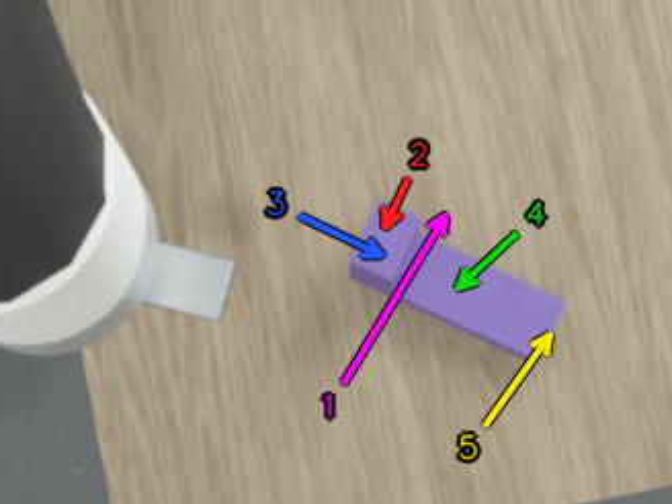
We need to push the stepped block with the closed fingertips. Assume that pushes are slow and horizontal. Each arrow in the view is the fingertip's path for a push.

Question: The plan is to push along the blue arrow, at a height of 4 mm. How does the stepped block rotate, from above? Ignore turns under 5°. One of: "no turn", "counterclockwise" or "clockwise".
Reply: no turn
